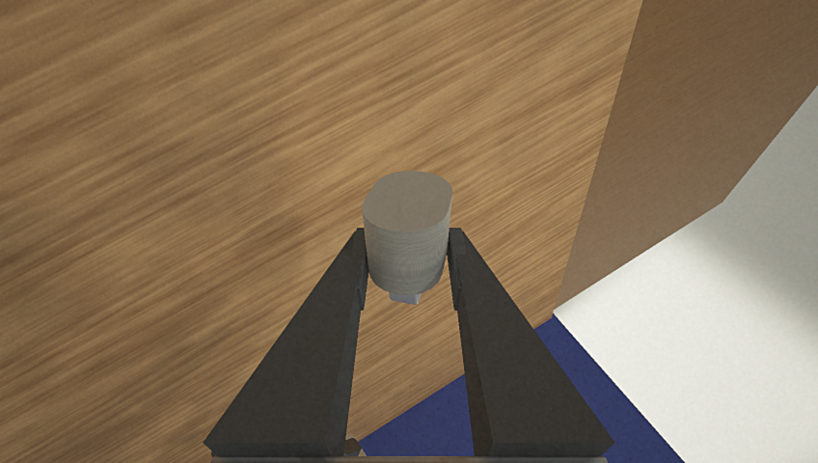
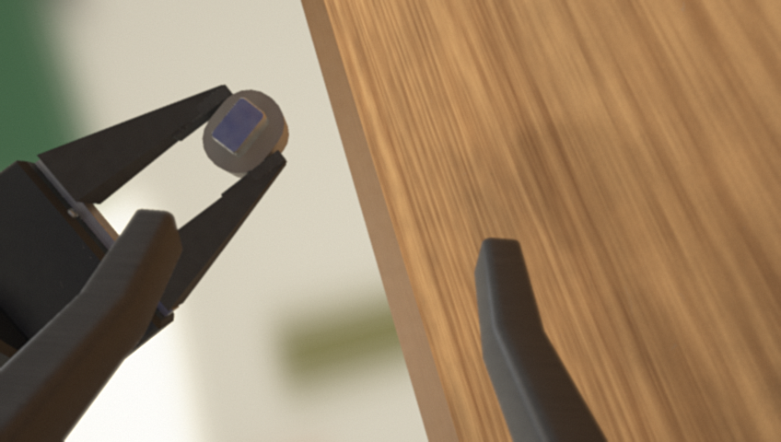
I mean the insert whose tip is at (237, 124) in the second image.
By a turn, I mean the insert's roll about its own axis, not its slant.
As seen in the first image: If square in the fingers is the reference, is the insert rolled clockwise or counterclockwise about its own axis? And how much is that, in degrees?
13 degrees clockwise

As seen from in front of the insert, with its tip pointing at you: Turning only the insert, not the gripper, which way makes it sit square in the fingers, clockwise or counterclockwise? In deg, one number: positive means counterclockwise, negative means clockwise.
-13

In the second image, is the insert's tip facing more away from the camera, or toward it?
toward
